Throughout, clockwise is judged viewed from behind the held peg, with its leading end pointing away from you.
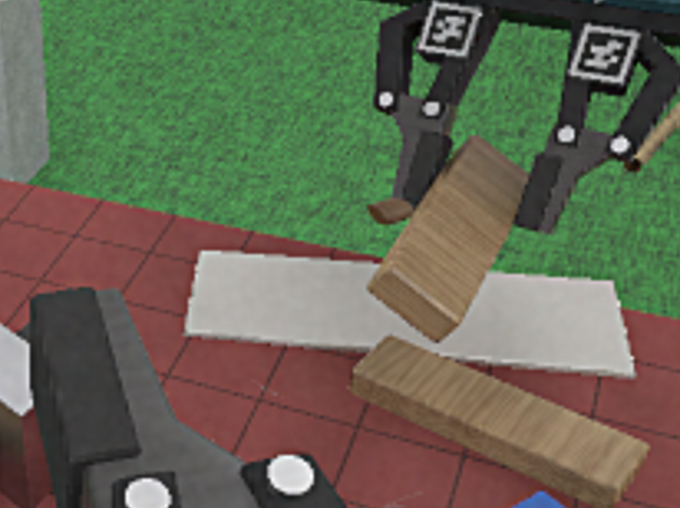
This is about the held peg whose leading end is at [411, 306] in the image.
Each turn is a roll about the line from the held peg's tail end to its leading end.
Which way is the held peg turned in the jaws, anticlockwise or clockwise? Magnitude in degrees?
Anticlockwise, 28.1 deg
